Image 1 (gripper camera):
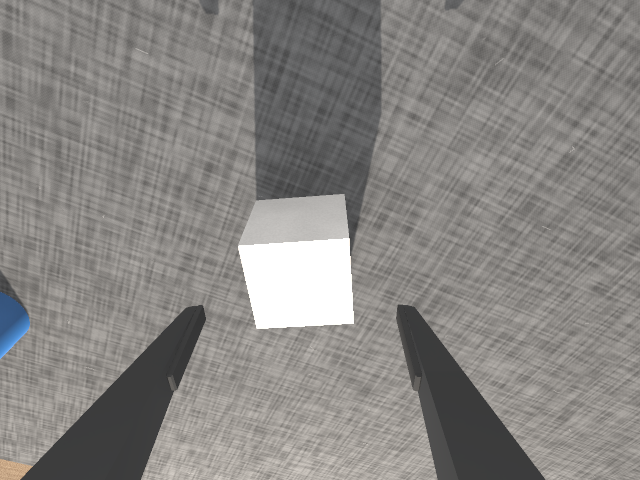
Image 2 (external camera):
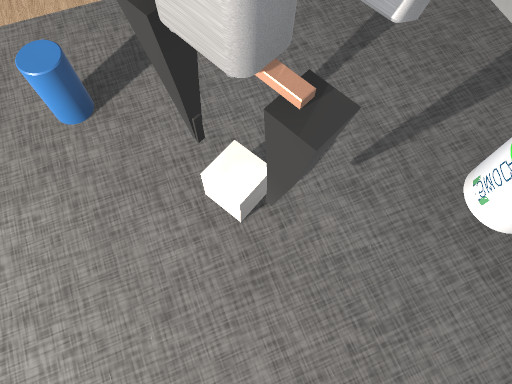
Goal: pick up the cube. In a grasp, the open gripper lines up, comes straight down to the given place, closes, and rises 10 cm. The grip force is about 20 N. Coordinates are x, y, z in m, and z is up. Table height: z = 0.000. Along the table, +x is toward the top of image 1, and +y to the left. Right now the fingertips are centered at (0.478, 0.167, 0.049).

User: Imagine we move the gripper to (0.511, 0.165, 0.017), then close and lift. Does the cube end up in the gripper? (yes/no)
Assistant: no

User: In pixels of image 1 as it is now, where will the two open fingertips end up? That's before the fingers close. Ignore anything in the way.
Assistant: (220, 191) and (397, 189)
